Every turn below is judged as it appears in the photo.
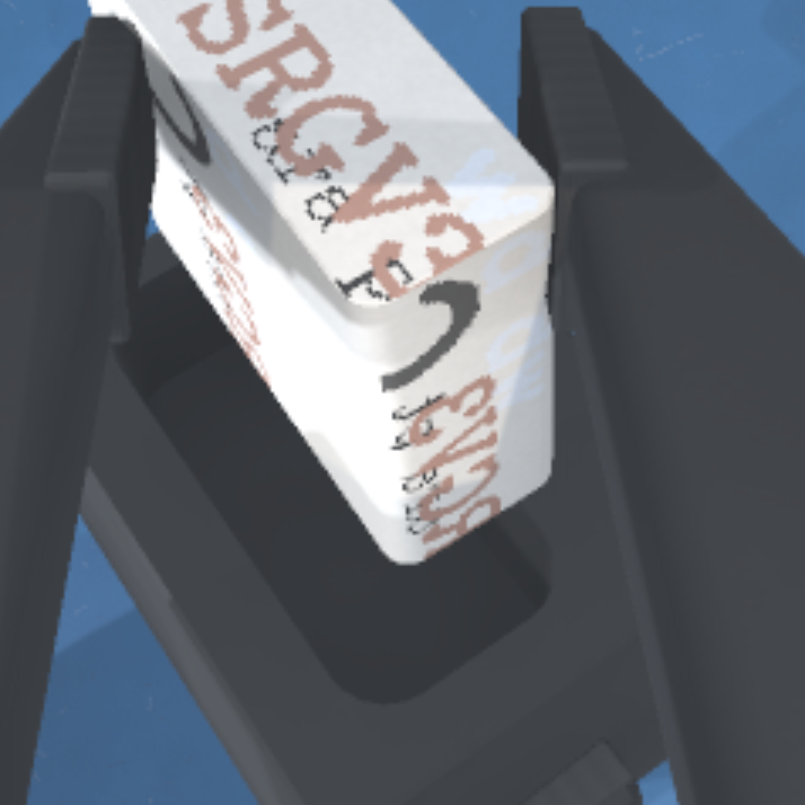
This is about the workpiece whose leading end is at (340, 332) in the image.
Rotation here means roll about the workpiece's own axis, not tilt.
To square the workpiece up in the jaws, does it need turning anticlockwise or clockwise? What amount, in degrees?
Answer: 31° clockwise
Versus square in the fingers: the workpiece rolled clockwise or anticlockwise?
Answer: Anticlockwise
